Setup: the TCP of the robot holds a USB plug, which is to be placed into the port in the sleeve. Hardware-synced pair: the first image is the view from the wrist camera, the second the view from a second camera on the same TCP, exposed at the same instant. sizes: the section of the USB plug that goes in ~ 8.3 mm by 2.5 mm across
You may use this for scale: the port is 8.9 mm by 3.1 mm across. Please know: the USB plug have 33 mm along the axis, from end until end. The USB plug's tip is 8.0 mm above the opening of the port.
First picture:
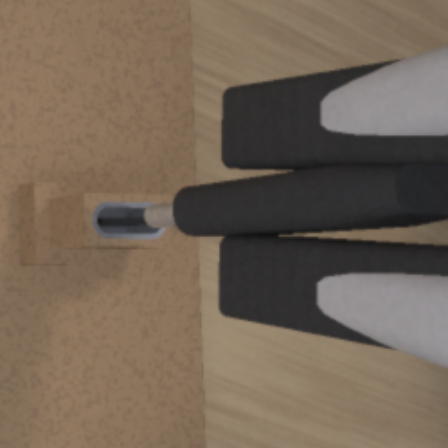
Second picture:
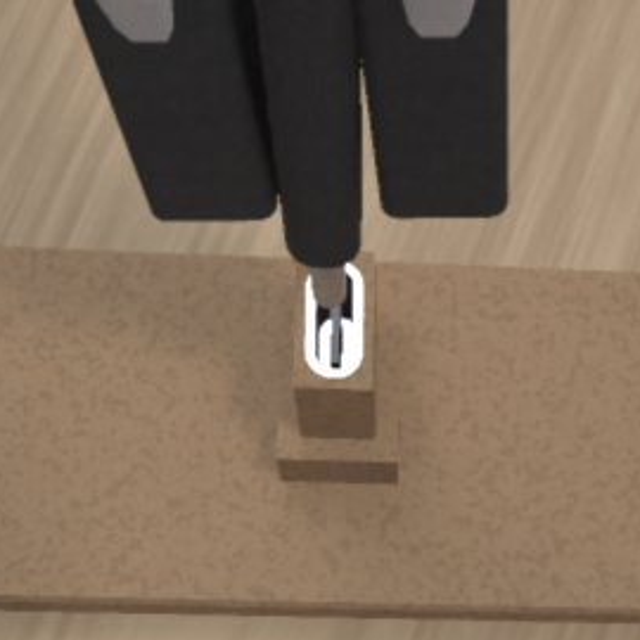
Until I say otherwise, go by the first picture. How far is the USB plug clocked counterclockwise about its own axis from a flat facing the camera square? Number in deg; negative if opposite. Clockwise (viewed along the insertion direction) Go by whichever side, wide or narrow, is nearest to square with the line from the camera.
-6
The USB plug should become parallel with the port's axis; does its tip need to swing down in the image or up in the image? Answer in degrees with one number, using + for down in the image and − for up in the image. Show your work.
Tip at (175, 216)
30 mm back along its center line: (412, 192)
If it were straight, that would be at (412, 194)
The difference has a component of 2.3 px up in the image
At about 12.31 px/mm, that's 2.3 / 12.31 = 0.2 mm
Its rear end leans asin(0.2 / 30) = 0° that way
Final answer: 0
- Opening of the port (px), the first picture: (129, 220)
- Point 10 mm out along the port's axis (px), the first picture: (184, 215)
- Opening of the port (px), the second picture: (334, 318)
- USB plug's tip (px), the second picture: (329, 258)
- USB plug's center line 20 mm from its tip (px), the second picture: (313, 42)
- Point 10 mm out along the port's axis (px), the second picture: (327, 237)
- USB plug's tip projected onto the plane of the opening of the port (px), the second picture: (334, 321)
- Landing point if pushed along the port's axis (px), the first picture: (131, 220)
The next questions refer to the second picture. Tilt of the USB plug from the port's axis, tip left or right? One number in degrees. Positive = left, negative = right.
0
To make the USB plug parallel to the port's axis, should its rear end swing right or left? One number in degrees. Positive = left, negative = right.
0
